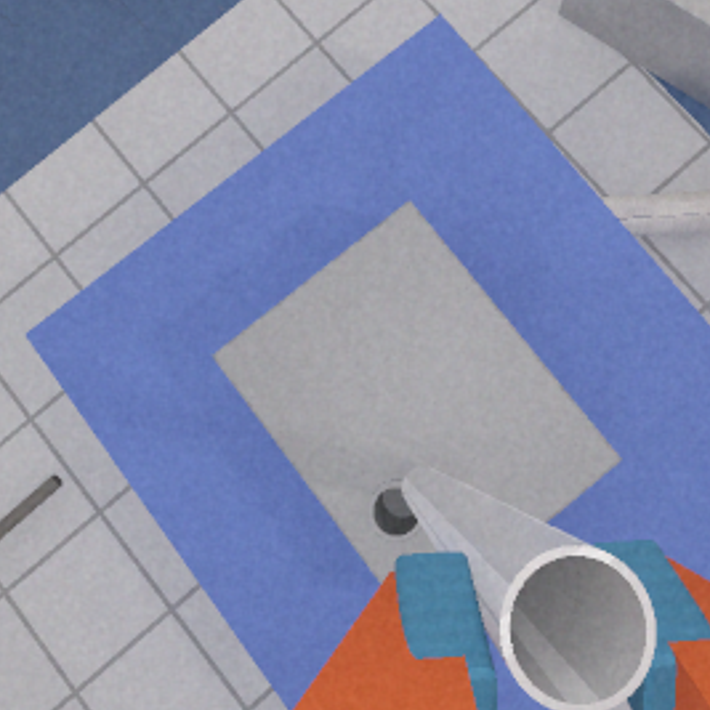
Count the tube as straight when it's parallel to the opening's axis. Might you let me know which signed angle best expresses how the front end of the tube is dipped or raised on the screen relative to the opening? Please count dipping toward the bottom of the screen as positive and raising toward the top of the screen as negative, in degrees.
+3°
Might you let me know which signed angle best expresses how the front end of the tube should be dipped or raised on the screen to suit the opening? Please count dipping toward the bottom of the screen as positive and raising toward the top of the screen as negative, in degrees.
-3°
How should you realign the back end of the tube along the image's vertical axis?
Tilt it down
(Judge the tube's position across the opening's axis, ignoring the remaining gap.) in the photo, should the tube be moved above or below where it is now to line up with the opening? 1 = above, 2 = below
2
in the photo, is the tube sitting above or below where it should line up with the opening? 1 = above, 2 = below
1
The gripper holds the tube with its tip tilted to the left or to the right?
The tip is tilted to the left.
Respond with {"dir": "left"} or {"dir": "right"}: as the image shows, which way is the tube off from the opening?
{"dir": "right"}
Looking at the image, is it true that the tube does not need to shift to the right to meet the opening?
Yes
